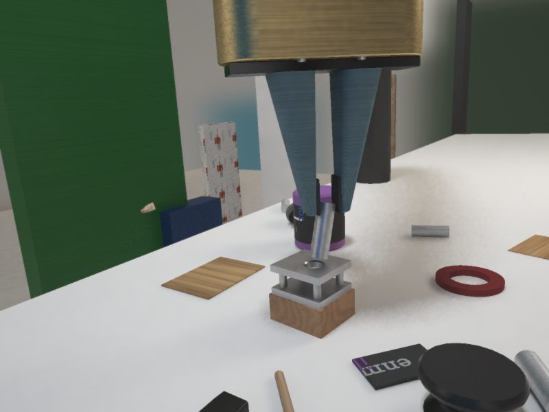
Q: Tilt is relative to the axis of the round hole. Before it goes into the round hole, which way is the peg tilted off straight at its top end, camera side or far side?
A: Far side
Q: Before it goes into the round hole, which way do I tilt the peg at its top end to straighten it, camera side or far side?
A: Camera side
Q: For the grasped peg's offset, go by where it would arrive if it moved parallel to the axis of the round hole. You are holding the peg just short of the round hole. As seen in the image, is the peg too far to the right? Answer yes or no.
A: Yes
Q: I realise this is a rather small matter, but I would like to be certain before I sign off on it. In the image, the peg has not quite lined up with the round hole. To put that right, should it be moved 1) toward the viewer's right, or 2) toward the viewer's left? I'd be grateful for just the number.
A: 2
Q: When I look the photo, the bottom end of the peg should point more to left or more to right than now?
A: right
